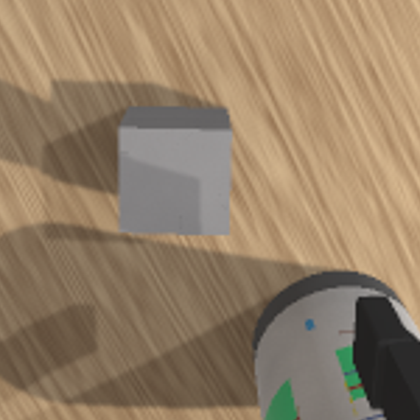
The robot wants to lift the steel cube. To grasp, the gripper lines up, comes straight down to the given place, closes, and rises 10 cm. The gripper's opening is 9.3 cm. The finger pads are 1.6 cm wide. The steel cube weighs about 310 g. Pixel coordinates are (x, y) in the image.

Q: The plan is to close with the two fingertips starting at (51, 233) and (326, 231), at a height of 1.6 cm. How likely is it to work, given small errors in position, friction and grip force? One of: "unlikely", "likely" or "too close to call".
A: too close to call
